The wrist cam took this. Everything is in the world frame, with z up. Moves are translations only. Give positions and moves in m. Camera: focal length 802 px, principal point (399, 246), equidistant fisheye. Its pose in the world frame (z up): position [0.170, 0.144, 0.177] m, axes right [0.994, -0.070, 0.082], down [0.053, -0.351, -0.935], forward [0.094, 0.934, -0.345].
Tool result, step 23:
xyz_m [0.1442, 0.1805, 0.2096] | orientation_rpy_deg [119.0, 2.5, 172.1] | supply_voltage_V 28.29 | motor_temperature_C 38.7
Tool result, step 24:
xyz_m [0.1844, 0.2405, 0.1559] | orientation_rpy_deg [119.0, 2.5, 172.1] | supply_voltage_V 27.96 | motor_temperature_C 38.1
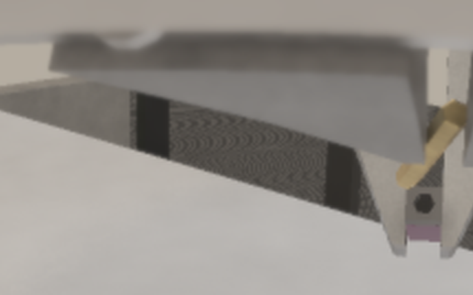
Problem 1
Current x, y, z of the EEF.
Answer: [0.1844, 0.2405, 0.1559]
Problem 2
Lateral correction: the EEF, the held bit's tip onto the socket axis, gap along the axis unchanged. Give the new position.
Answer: [0.1867, 0.2412, 0.1578]
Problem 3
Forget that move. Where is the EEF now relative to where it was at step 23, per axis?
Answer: [0.0402, 0.0600, -0.0537]
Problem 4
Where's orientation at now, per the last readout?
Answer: [119.0, 2.5, 172.1]
